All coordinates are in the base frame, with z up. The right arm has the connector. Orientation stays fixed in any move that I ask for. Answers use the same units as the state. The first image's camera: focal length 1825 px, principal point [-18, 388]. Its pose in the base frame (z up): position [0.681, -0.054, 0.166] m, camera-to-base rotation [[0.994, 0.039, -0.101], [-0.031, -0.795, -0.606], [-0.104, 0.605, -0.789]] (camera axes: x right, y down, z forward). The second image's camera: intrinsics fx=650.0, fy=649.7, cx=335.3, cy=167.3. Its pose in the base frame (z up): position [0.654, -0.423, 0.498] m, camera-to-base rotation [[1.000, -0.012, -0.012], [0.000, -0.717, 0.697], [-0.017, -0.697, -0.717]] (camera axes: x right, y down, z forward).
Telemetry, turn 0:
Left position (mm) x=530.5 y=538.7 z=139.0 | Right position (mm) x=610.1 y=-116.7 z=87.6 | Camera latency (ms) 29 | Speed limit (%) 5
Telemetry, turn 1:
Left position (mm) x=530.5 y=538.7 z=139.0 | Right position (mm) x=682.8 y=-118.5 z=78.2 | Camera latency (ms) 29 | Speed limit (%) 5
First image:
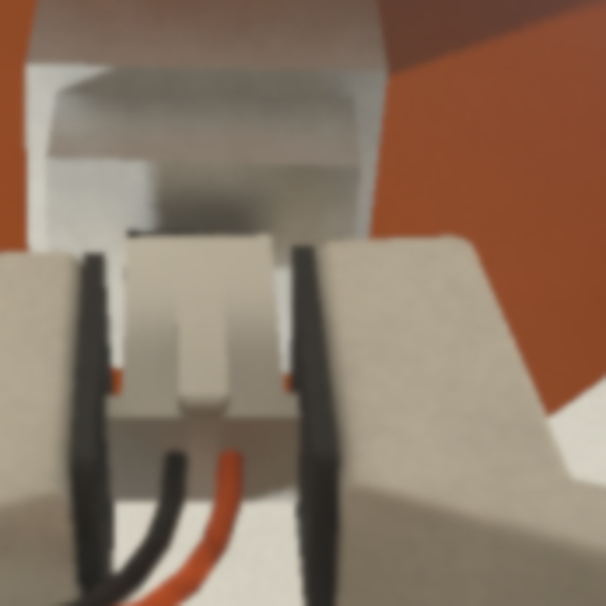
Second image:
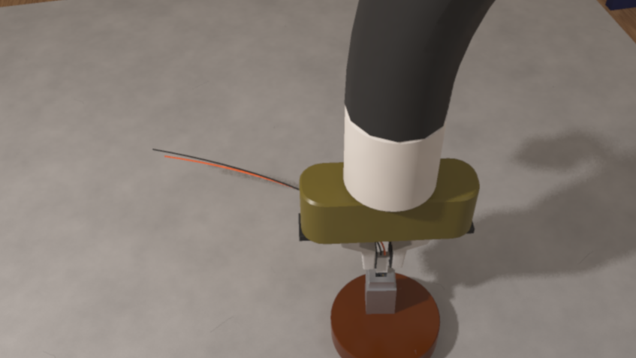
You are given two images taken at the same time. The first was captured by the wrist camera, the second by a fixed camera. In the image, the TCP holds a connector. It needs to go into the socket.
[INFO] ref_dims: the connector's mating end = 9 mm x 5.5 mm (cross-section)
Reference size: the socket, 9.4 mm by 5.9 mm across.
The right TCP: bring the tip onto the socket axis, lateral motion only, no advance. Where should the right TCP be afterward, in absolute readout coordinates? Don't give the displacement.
x=682.8 y=-120.2 z=78.2
